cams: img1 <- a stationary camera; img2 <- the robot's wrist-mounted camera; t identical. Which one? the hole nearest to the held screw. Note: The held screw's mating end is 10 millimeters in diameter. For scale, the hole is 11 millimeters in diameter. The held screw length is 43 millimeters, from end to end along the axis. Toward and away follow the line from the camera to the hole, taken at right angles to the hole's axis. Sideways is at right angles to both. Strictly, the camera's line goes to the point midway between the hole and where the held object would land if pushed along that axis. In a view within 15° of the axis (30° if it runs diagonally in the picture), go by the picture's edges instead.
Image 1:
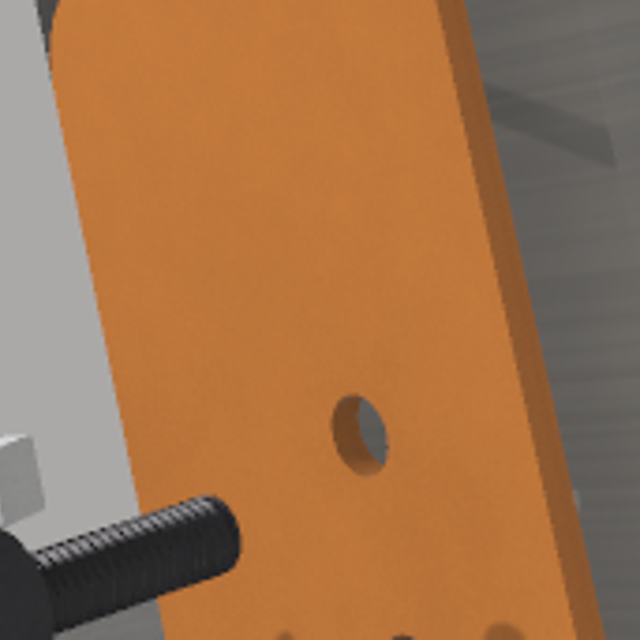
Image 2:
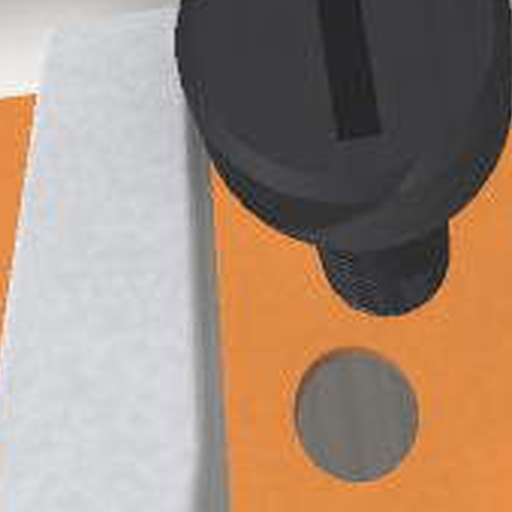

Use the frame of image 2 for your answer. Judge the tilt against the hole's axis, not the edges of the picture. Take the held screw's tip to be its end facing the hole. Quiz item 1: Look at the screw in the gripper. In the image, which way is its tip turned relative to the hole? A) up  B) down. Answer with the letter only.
B
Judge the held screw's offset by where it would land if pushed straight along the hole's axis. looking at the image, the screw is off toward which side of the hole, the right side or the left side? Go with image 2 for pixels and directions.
the right side
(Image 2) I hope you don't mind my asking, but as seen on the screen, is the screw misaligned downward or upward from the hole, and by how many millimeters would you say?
Upward, 5.9 mm
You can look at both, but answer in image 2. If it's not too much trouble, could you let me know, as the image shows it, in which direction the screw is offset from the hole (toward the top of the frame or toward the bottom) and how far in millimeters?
Toward the top of the frame, 5.9 mm
